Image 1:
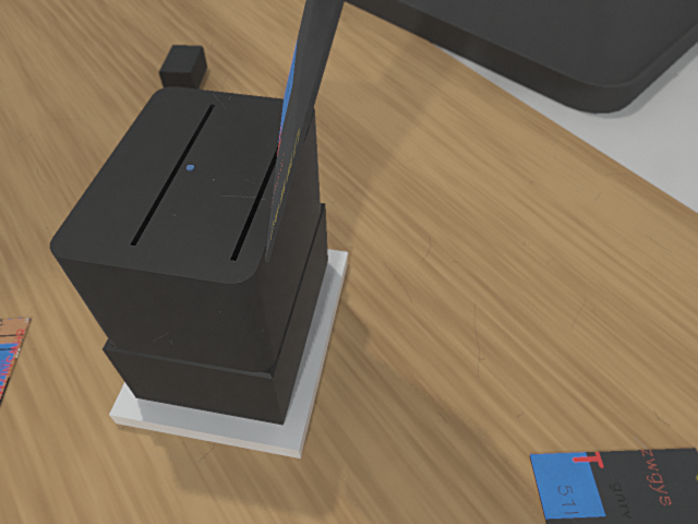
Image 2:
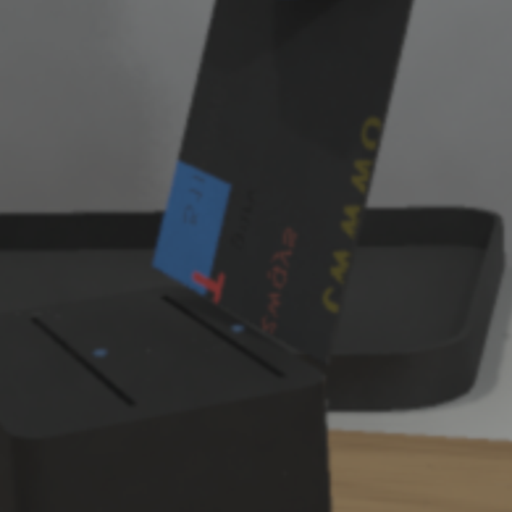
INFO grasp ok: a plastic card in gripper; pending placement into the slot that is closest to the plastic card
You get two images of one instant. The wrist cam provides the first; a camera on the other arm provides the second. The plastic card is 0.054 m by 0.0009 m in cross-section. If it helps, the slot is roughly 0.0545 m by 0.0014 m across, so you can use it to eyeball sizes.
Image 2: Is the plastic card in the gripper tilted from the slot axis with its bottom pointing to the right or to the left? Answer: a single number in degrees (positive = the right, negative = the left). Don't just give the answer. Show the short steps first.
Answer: Bottom at [234, 312]
50 mm back along its center line: [303, 18]
If it were straight, that would be at [217, 12]
The difference has a component of 85.9 px to the right
At about 6.06 px/mm, that's 85.9 / 6.06 = 14.2 mm
Its tail end leans asin(14.2 / 50) = 16° that way, so its bottom points to the left
Answer: -16
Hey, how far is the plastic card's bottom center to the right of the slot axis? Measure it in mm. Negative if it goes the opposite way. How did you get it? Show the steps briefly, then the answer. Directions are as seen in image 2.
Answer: Bottom at [234, 312], slot at [218, 333]
Gap along the axis ≈ 3.0 mm
Pushed straight in, it lands at [235, 330]
Its miss has a component of 17.2 px to the right
Scale that way ≈ 6.06 px/mm
Offset = 17.2 / 6.06 = 2.8 mm
Answer: 2.8
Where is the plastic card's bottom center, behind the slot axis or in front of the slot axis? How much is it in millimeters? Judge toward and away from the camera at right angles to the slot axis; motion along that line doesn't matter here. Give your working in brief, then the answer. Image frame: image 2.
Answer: Image 2: bottom at [234, 312], slot at [218, 333]
Image 1: bottom at [277, 171], slot at [266, 178]
Let g be the gap along the axis, d the offset away from image 2's camera, and s the offset to the right in image 2
s ≈ 2.8 mm
In image 2 it looks 3.1 mm out along the axis: 0.96 g + 0.28 d = 3.1
In image 1 it looks 2.8 mm across the axis (right is positive): 0.68 d + 0.74 s = 2.8
Solving: g = 2.9 mm, d = 1.1 mm
Answer: behind, 1.1 mm
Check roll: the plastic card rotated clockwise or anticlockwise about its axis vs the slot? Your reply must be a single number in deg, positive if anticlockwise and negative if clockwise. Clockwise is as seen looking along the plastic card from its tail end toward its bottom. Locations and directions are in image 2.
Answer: 11
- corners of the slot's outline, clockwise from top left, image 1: [290, 115], [294, 116], [237, 257], [231, 256]
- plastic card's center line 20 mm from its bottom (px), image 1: [292, 111]
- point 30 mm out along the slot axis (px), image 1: [250, 72]
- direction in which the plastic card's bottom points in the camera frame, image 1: [-0.27, 0.52, 0.81]
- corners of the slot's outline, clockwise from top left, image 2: [161, 298], [168, 296], [285, 374], [276, 376]
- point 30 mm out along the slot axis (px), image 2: [208, 153]
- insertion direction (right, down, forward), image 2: [0.05, 1.00, 0.05]
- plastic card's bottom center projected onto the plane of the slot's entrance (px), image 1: [278, 179]
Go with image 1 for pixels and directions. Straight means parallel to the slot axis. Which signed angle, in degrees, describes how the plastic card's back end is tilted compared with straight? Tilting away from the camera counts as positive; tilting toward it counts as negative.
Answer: -9°
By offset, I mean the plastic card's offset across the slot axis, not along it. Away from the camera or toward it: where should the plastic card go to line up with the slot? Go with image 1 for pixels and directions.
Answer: Away from it
